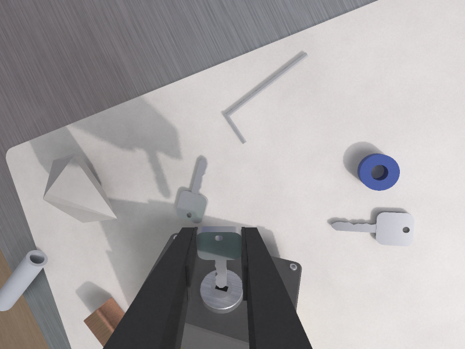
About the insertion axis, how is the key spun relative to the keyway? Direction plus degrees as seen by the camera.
CCW 16.6°
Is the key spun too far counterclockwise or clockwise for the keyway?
Counterclockwise
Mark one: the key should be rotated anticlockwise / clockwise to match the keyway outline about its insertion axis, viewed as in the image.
clockwise
